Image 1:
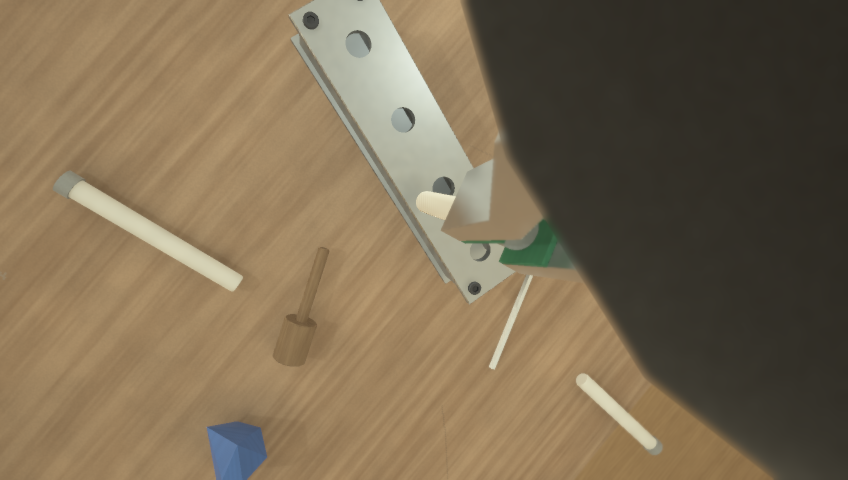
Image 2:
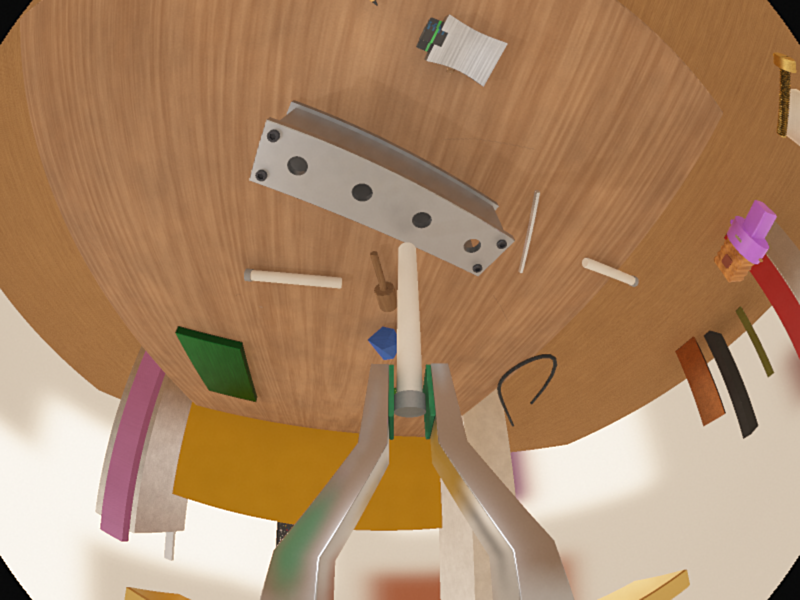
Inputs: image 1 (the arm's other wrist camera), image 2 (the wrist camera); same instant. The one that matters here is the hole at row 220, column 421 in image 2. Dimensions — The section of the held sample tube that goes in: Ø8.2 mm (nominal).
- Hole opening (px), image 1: (443, 188)
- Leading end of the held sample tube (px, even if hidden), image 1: (425, 201)
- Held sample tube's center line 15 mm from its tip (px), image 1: (437, 205)
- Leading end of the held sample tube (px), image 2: (407, 248)
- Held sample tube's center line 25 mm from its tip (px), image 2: (407, 287)
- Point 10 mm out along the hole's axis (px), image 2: (423, 232)
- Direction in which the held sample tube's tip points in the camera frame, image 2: [0.00, -0.75, 0.66]
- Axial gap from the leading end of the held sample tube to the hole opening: 11 mm
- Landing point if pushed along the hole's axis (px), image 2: (406, 234)
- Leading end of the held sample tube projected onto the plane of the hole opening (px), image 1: (418, 199)

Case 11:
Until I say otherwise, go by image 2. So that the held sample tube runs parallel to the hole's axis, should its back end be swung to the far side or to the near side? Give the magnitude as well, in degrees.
1° to the far side

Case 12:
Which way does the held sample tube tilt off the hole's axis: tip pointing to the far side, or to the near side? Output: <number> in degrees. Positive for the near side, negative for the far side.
-1

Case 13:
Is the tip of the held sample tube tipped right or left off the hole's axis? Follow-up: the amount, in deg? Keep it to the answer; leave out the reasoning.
1° right

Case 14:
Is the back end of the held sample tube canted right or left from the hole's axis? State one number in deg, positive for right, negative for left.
-1

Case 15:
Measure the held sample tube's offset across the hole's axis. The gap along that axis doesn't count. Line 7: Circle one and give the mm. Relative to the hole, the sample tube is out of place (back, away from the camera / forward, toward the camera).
Back, away from the camera, 8 mm

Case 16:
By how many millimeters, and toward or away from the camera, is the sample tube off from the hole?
8 mm away from the camera.
